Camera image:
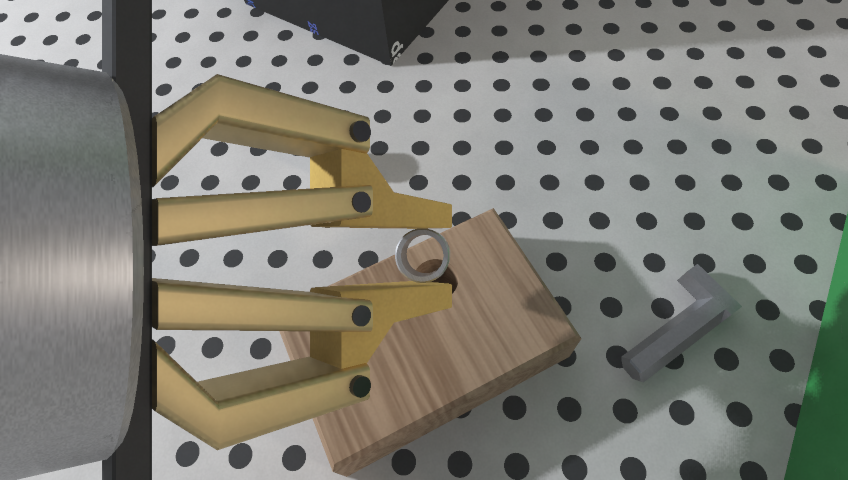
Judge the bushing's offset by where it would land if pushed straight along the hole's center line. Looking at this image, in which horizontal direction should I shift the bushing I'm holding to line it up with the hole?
To the right.
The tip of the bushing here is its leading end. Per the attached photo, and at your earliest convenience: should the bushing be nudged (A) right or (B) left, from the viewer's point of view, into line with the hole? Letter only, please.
A
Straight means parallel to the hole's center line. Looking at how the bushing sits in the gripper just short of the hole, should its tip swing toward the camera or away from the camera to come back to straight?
Its tip should swing 28° toward the camera.
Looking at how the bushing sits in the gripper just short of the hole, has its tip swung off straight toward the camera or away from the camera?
Its tip has swung 28° away from the camera.
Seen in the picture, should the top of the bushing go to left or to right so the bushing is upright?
right
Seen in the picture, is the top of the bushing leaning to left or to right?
left
